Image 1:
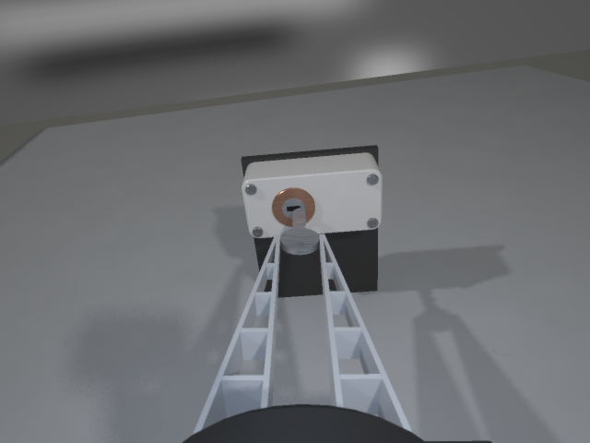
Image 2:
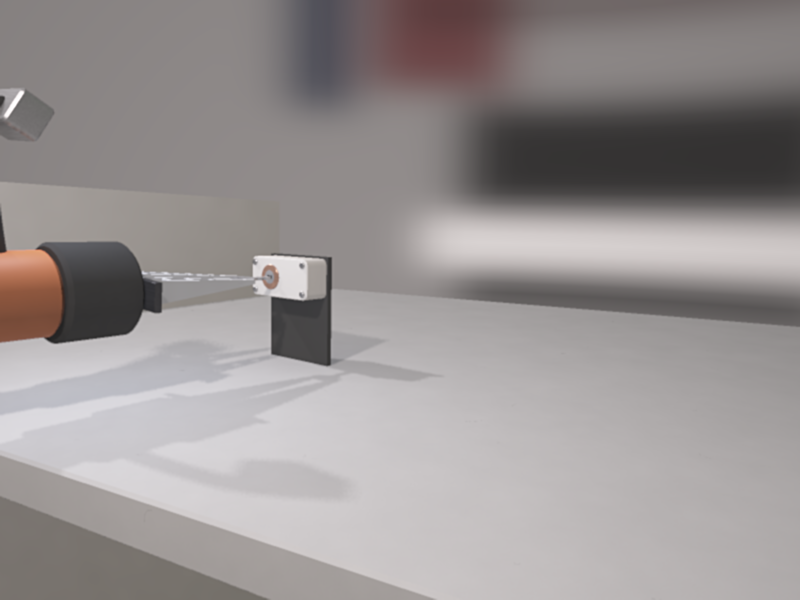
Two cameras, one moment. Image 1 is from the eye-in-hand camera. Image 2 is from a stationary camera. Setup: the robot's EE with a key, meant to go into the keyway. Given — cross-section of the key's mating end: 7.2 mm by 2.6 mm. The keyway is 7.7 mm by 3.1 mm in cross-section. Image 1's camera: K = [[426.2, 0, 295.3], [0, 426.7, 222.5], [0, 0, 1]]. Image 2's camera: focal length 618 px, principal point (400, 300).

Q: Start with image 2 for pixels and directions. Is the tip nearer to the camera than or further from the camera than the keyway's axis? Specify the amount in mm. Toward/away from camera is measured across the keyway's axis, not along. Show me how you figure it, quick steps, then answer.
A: Image 2: tip at (270, 277), keyway at (269, 276)
Image 1: tip at (299, 210), keyway at (293, 208)
Let g be the gap along the axis, d the offset away from image 2's camera, and s the offset downward in image 2
s ≈ 1.0 mm
In image 2 it looks -0.9 mm out along the axis: 0.76 g + 0.65 d = -0.9
In image 1 it looks 3.3 mm across the axis (right is positive): -0.98 d + 0.22 s = 3.3
Solving: g = 1.5 mm, d = -3.1 mm
Final answer: 3.1 mm nearer

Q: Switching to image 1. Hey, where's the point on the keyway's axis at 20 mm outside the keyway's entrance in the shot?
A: (293, 226)

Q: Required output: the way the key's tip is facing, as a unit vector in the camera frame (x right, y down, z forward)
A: [0.00, -0.50, 0.87]

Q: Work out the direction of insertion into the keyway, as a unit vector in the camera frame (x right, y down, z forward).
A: [0.00, -0.50, 0.87]

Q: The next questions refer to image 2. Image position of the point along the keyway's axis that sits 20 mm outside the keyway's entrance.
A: (253, 277)

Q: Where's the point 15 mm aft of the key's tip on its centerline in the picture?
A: (258, 278)

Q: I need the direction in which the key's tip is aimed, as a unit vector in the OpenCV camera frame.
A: [0.61, -0.08, 0.79]

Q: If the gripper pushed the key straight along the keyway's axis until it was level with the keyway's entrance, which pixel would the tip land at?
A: (271, 277)

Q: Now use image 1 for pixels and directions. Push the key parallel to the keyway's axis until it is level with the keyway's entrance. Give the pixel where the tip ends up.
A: (299, 209)
